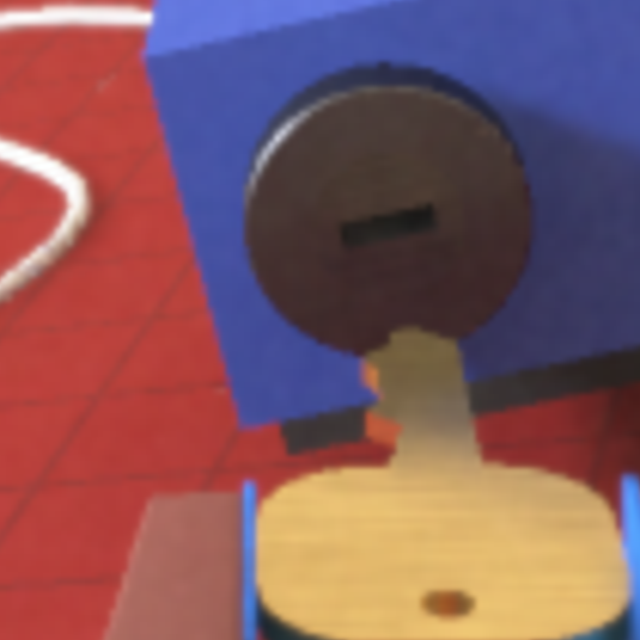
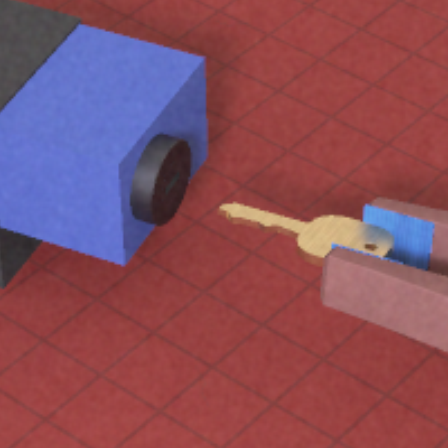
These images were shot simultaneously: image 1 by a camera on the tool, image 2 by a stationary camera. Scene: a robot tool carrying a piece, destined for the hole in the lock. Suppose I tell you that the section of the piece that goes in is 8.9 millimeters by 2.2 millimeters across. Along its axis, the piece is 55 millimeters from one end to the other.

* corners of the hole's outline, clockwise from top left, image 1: x=338, y=224, x=432, y=203, x=438, y=228, x=344, y=249
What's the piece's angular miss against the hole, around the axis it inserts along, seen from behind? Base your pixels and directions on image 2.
13 degrees clockwise
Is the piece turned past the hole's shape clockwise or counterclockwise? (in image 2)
clockwise
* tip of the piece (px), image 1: x=404, y=342
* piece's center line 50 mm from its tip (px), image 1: x=448, y=626
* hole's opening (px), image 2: x=172, y=183
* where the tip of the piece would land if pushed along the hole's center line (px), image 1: x=397, y=272
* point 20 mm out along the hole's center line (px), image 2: x=230, y=200
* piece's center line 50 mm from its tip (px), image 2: x=371, y=252
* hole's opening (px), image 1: x=388, y=226
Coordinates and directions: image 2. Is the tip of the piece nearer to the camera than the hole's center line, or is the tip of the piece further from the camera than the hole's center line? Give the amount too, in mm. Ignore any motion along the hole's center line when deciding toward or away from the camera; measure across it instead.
further, 3.2 mm
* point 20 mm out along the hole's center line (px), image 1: x=396, y=308
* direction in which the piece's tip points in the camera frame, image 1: [0.00, -0.34, 0.94]
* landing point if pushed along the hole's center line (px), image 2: x=172, y=195
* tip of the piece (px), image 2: x=220, y=209
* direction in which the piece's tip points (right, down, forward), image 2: [-0.91, -0.26, 0.33]
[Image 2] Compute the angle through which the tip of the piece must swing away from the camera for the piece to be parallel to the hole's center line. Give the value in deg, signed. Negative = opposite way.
1
